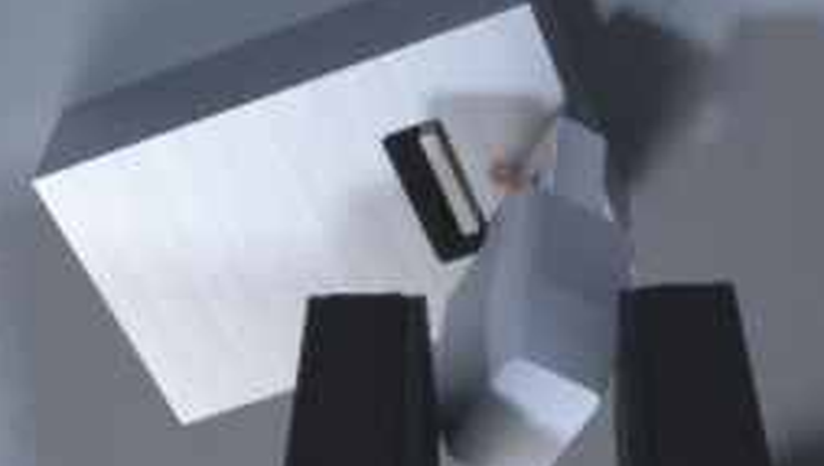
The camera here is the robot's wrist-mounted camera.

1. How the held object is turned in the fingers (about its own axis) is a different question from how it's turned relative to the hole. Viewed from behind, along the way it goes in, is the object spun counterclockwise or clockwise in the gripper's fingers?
clockwise
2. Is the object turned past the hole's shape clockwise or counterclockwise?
clockwise
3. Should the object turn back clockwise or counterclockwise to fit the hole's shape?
counterclockwise
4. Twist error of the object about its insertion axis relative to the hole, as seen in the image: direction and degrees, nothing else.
clockwise 50°
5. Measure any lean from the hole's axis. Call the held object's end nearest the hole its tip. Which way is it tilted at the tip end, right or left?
right
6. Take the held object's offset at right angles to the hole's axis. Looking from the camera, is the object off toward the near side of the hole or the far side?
Near side
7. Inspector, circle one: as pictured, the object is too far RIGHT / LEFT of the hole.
Right
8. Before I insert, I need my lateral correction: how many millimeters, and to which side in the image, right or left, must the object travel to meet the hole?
8.7 mm, left
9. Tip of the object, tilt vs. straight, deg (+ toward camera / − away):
7°
